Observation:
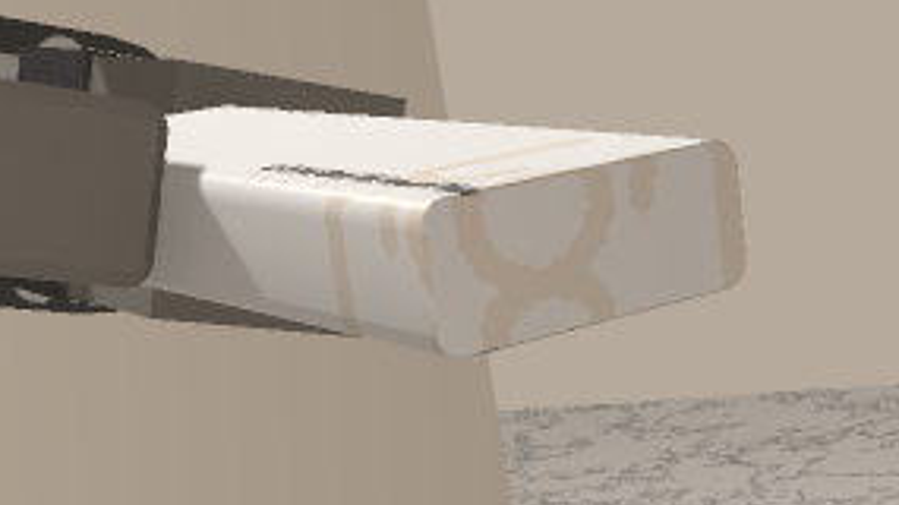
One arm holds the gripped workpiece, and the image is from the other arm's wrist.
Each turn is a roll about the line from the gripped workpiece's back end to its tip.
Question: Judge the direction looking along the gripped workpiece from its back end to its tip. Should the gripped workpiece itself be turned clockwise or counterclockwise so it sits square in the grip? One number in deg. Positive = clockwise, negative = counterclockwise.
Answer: -17
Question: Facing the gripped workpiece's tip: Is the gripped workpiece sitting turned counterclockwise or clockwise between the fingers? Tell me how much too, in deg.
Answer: Counterclockwise, 17 deg
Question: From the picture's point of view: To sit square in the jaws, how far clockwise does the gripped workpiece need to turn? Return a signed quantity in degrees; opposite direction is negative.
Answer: +17
